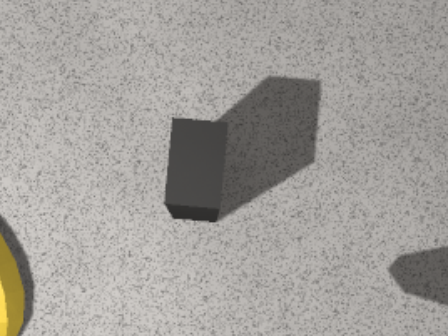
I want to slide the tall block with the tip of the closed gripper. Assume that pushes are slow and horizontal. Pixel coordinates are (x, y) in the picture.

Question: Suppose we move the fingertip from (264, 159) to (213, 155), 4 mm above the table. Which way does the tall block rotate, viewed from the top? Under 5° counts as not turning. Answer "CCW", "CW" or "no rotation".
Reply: CCW
